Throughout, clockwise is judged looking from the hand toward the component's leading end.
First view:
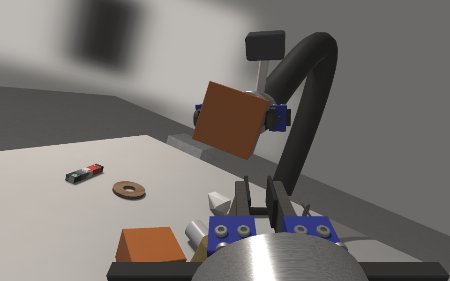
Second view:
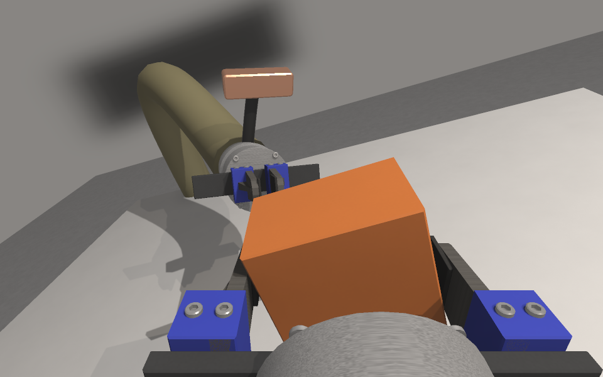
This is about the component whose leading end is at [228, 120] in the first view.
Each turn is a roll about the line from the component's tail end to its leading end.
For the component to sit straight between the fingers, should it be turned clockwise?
Yes
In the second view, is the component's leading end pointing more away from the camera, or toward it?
Away
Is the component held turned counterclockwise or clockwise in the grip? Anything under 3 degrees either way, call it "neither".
Counterclockwise
